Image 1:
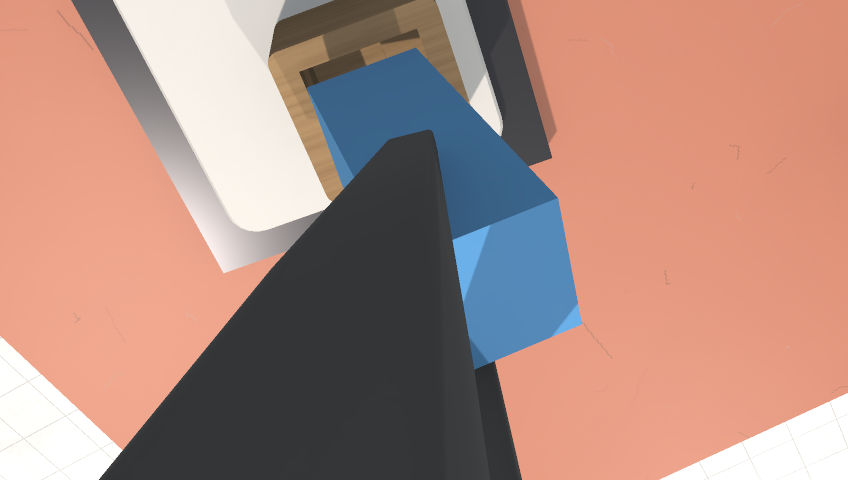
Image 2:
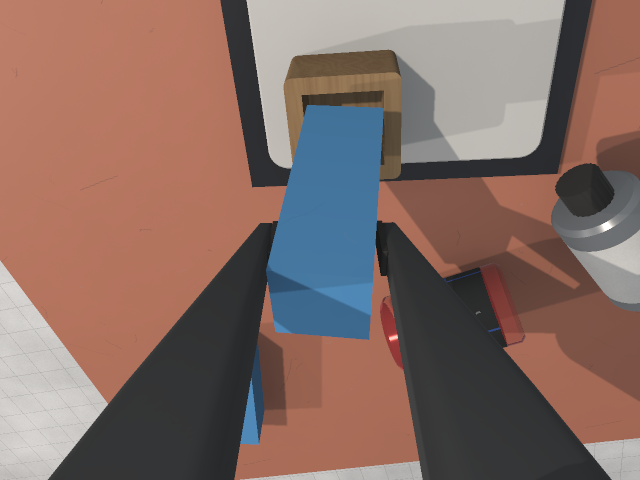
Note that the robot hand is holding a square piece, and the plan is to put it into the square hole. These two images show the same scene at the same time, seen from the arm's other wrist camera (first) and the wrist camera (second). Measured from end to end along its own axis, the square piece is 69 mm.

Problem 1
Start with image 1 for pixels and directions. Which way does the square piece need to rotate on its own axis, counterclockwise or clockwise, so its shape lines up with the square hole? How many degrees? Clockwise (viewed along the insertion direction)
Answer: Counterclockwise, 4°
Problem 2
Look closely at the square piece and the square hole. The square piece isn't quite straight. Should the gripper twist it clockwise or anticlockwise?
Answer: anticlockwise
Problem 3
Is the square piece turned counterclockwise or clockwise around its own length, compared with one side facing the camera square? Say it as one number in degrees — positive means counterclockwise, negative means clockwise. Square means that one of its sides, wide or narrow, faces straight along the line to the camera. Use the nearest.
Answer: -15
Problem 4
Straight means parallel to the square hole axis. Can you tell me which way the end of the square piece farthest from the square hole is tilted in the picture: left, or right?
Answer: Right
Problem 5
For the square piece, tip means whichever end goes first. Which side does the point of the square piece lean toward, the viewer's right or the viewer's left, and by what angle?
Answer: The viewer's left, 11°
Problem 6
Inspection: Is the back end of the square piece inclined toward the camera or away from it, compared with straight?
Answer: The back end is inclined 2° away from the camera.
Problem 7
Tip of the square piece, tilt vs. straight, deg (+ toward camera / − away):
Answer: 2°
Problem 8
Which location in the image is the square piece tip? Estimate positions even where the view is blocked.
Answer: x=377, y=118
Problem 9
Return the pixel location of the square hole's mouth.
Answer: x=379, y=106
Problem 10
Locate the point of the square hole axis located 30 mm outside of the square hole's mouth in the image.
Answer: x=388, y=162
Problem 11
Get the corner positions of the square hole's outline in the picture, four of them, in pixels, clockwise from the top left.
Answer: x=298, y=71, x=416, y=28, x=455, y=138, x=344, y=177
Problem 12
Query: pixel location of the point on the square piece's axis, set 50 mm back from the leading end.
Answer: x=454, y=232
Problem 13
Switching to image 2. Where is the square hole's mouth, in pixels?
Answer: x=344, y=131
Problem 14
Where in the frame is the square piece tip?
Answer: x=345, y=138
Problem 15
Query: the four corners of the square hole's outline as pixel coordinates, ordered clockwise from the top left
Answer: x=301, y=95, x=383, y=90, x=384, y=164, x=308, y=168
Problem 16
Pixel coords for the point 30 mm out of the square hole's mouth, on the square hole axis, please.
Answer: x=343, y=173
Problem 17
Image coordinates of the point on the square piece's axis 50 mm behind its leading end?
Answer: x=328, y=249
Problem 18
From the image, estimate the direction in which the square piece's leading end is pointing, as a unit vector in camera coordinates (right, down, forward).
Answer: [0.12, -0.71, 0.69]
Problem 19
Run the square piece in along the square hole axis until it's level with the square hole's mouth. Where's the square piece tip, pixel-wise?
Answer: x=345, y=129
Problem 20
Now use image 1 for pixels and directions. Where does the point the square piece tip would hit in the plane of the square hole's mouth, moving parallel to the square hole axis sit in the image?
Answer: x=376, y=106
